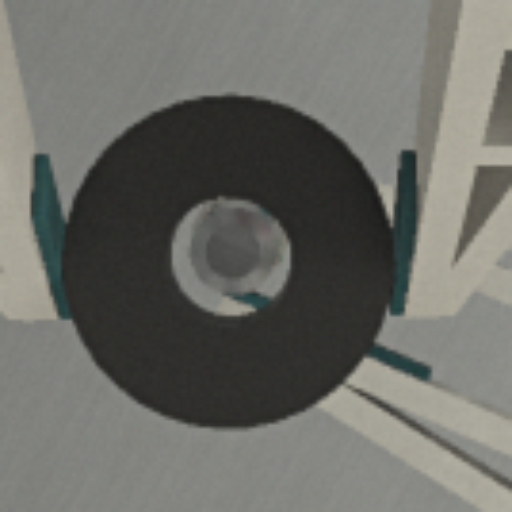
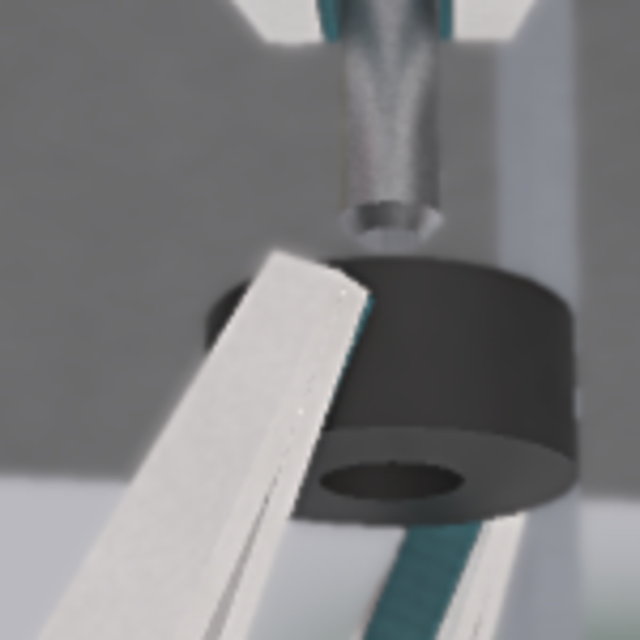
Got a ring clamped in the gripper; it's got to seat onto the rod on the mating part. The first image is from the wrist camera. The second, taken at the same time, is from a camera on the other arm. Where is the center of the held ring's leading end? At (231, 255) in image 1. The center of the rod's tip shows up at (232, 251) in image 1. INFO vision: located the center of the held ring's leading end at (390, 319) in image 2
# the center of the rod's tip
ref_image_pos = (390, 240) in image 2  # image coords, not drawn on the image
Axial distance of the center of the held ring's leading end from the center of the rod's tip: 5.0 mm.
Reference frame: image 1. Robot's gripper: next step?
It's lined up and straight, so push it straight on.
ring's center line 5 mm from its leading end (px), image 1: (229, 259)
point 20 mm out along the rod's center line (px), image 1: (225, 267)
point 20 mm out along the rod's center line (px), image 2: (392, 571)
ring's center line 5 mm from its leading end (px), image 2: (391, 401)
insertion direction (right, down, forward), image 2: [-0.01, -0.93, 0.38]
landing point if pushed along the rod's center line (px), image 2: (390, 240)
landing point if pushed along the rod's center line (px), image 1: (232, 251)
